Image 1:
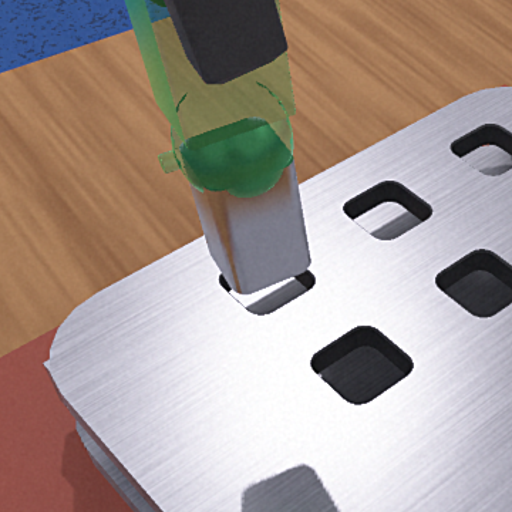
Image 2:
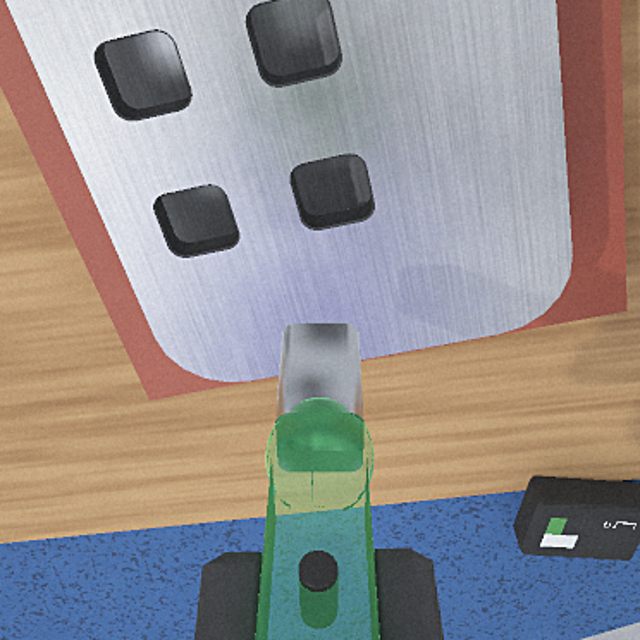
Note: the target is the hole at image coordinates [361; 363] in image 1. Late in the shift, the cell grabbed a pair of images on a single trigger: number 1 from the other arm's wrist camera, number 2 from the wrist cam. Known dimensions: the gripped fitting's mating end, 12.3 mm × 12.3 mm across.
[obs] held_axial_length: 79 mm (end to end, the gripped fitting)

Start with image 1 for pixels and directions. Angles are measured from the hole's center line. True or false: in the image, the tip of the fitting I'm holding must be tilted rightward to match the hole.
False

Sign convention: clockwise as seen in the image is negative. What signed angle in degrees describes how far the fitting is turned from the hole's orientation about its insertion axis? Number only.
-12.6

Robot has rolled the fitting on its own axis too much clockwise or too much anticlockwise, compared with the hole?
clockwise

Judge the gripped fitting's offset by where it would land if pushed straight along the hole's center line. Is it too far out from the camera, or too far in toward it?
Too far in toward the camera, 2.5 mm.

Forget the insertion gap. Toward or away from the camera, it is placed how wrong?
Too much toward the camera

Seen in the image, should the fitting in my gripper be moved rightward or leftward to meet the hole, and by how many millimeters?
Rightward, 14.2 mm

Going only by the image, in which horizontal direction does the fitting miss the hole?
Leftward

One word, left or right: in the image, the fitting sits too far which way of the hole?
left
